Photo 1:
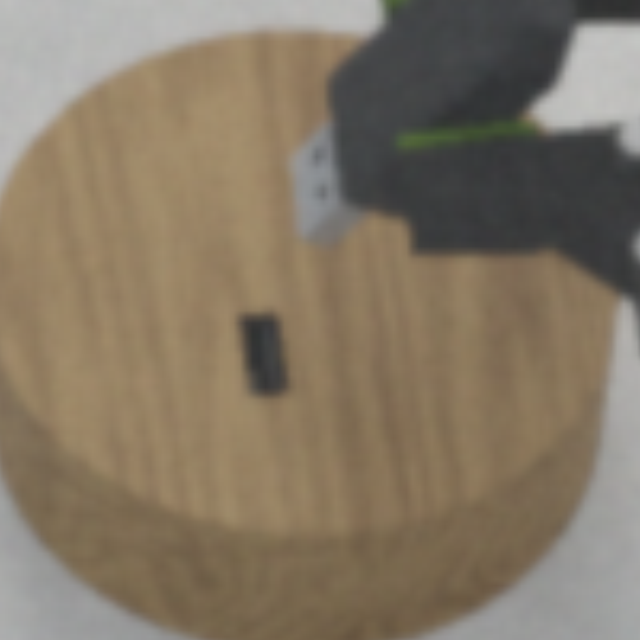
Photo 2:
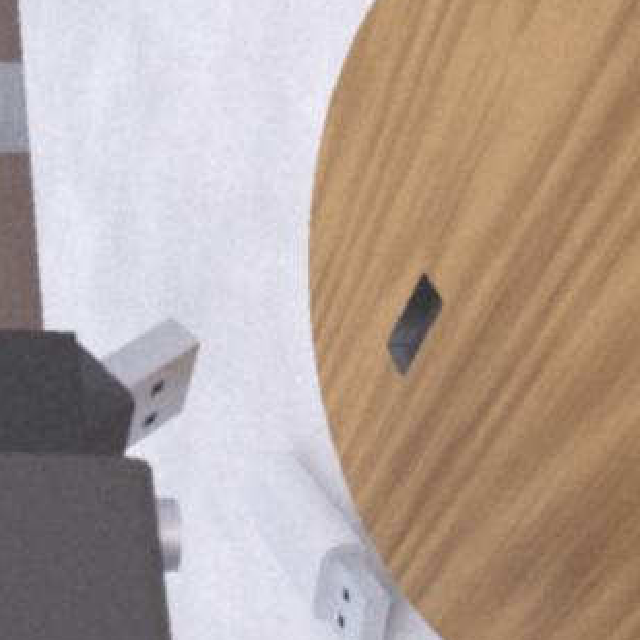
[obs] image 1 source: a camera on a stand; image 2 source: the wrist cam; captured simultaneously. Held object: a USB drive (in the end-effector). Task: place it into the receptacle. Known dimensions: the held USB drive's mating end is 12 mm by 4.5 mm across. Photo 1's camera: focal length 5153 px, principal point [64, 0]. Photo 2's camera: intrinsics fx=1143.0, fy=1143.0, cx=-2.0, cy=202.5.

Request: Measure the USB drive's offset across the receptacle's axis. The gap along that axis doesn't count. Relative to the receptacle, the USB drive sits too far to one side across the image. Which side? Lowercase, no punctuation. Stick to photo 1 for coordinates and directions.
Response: right
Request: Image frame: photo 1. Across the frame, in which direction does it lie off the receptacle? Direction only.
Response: right
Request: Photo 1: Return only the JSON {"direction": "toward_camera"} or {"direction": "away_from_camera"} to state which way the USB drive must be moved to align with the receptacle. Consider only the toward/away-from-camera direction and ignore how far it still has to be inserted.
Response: {"direction": "toward_camera"}
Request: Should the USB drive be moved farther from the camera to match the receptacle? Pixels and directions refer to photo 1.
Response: No
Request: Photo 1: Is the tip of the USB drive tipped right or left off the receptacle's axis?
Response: Left
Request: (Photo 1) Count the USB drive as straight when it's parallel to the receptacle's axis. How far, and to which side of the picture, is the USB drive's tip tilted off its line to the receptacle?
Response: 31° to the left
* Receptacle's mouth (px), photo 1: [263, 354]
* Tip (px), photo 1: [310, 203]
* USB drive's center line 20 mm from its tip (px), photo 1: [403, 114]
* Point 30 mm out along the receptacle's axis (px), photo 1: [271, 201]
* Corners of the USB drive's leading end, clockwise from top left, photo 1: [289, 156], [321, 166], [330, 250], [298, 240]
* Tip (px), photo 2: [177, 364]
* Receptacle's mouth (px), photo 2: [413, 325]
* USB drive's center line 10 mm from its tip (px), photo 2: [108, 409]
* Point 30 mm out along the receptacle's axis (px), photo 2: [161, 331]
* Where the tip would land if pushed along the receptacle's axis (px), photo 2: [430, 356]
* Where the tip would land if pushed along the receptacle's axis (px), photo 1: [301, 351]
